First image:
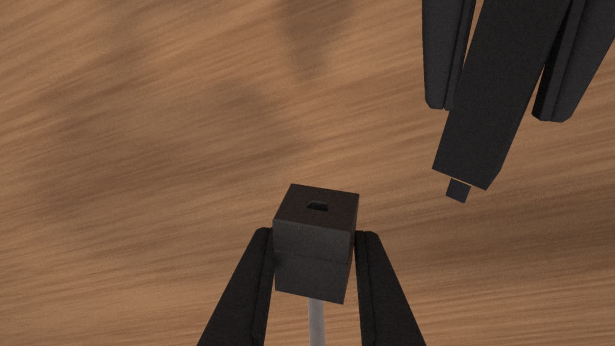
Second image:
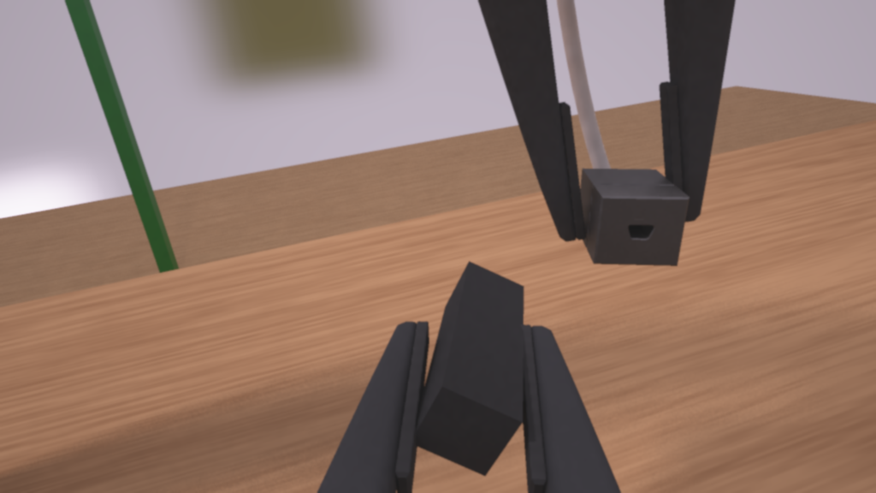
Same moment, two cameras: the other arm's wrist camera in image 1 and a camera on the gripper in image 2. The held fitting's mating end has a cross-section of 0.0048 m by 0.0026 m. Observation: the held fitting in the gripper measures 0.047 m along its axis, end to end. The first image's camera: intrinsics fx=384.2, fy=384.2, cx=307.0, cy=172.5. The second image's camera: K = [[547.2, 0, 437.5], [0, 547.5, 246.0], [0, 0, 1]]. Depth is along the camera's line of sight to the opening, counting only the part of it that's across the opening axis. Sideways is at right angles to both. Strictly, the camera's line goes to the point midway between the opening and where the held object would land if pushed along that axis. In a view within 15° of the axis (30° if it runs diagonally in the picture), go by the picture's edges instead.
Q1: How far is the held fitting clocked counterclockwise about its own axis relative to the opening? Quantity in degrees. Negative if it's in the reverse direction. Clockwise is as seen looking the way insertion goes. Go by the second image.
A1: -24
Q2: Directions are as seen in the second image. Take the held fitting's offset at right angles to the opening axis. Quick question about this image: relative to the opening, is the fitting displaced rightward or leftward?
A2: It's displaced leftward.
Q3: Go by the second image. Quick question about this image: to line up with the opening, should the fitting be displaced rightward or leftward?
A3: It should be displaced rightward.
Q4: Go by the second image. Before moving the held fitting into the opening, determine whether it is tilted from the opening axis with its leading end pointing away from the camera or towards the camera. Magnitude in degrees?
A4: towards, 1°
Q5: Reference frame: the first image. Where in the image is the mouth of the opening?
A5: (318, 205)
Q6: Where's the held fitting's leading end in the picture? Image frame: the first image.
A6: (456, 197)
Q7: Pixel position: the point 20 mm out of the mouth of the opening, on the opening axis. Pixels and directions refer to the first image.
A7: (321, 127)
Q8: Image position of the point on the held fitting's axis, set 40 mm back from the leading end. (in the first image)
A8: (520, 22)
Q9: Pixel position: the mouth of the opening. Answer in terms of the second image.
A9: (640, 232)
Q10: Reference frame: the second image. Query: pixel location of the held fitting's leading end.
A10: (486, 278)
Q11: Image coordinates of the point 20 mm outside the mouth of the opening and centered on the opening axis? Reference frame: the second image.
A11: (671, 273)
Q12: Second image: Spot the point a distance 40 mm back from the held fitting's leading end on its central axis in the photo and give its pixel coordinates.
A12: (468, 401)
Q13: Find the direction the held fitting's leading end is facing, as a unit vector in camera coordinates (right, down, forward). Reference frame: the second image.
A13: [0.15, -0.42, 0.90]
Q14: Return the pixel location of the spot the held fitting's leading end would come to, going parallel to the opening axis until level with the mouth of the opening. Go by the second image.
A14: (486, 278)
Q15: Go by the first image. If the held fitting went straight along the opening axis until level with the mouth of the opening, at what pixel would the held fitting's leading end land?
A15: (456, 198)
